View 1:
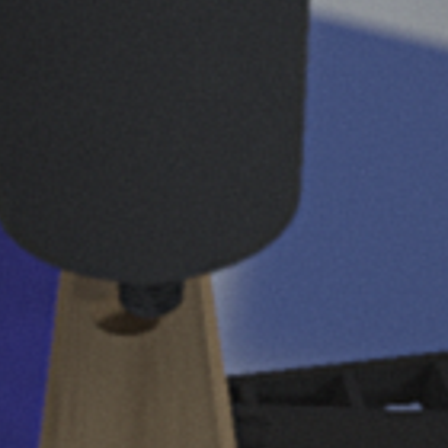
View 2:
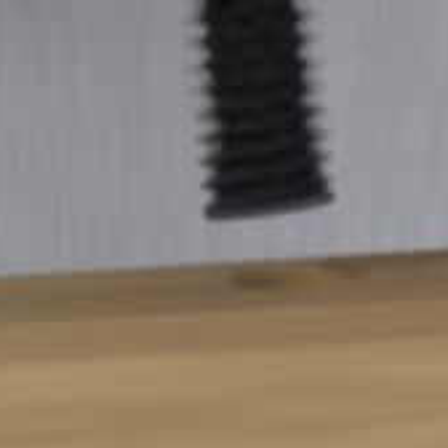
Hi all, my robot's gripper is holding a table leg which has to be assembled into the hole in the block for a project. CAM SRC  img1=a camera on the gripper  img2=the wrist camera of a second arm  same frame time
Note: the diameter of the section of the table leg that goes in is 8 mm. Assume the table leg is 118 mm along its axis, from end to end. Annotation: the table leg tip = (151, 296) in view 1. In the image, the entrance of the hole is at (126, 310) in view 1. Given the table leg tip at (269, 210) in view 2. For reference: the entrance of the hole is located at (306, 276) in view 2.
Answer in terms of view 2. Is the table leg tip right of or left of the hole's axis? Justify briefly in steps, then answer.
Tip at (269, 210), hole at (306, 276)
Gap along the axis ≈ 4.3 mm
Pushed straight in, it lands at (269, 286)
Its miss has a component of 36.5 px left
Scale that way ≈ 17.06 px/mm
Offset = 36.5 / 17.06 = 2.1 mm
=> Left
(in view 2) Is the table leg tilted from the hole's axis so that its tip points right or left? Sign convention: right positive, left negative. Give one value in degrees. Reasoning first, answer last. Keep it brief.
Tip at (269, 210)
10 mm back along its center line: (251, 27)
If it were straight, that would be at (268, 25)
The difference has a component of 17.3 px left
At about 18.05 px/mm, that's 17.3 / 18.05 = 1.0 mm
Its rear end leans asin(1.0 / 10) = 6° that way, so its tip points right
=> 6
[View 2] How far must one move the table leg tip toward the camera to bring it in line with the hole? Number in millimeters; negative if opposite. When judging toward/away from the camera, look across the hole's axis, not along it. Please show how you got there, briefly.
View 2: tip at (269, 210), hole at (306, 276)
View 1: tip at (151, 296), hole at (126, 310)
Let g be the gap along the axis, d the offset away from view 2's camera, and s the offset to the right in view 2
s ≈ -2.1 mm
In view 2 it looks 3.7 mm out along the axis: 0.99 g + 0.17 d = 3.7
In view 1 it looks 2.8 mm across the axis (right is positive): -0.99 d + 0.17 s = 2.8
Solving: g = 4.3 mm, d = -3.2 mm
=> -3.2
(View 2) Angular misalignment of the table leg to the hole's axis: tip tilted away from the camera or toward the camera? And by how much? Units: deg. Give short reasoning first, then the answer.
If it were straight, the table leg would be seen about 82° from end-on
It's seen about 85° from end-on
Its rear end leans 85 - 82 = 3° away from the camera, so its tip points toward the camera
=> Toward, 3 degrees
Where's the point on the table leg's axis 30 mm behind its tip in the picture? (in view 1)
(143, 63)
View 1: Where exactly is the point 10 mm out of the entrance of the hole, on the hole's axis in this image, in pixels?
(128, 242)
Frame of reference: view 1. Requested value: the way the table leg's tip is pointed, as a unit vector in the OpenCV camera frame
[0.01, 0.83, 0.56]
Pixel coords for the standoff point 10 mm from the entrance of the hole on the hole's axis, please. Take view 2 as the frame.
(306, 100)
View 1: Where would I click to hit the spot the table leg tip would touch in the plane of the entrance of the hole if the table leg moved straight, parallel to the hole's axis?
(150, 325)
